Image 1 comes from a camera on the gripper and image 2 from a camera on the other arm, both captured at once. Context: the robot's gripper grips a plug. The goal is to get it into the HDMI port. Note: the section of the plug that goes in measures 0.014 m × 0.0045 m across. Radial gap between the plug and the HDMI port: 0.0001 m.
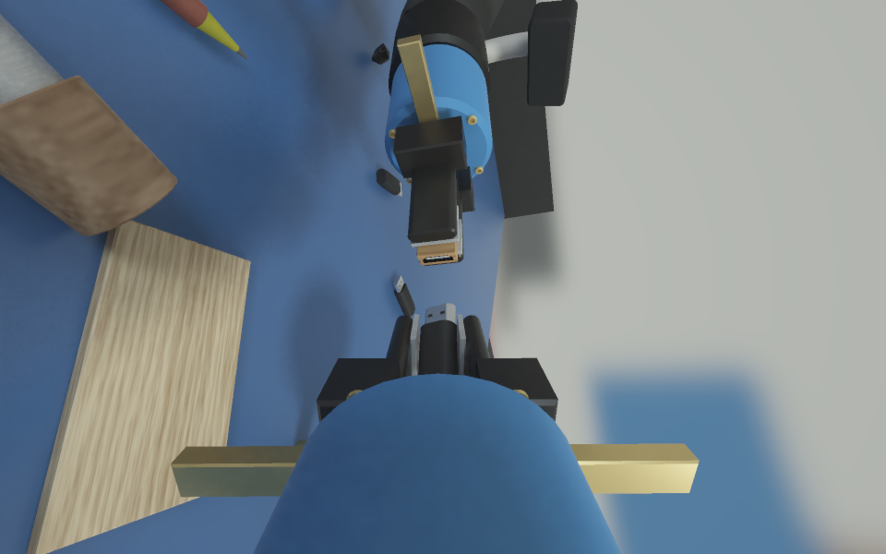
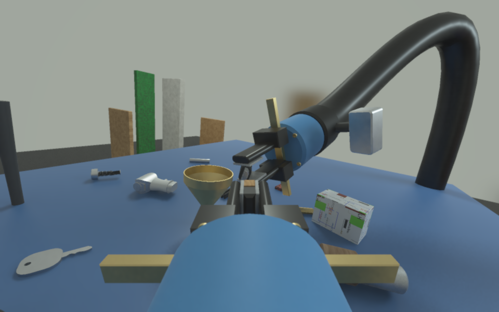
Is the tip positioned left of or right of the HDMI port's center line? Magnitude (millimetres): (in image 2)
5 mm left
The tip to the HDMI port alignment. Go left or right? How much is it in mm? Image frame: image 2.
5 mm right
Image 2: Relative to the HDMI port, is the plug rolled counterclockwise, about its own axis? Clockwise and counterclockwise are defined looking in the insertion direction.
yes
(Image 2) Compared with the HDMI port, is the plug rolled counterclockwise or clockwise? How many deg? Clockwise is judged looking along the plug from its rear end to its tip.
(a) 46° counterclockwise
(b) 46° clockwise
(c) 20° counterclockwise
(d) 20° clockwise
c
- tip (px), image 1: (439, 307)
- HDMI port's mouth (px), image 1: (437, 258)
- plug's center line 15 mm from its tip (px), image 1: (438, 339)
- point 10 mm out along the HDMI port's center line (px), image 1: (437, 277)
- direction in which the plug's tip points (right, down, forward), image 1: [0.02, -0.84, 0.54]
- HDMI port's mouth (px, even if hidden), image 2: (249, 190)
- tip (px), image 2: (244, 178)
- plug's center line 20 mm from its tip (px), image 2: (245, 170)
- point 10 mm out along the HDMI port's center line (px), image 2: (249, 184)
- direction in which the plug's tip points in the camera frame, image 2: [-0.03, 0.29, -0.96]
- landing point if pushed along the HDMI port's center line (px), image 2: (243, 190)
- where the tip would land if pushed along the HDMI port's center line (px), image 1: (439, 264)
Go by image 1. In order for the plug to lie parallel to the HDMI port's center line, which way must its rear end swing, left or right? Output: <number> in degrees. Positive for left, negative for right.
-1
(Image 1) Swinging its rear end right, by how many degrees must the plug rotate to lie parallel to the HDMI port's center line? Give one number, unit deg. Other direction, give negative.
1
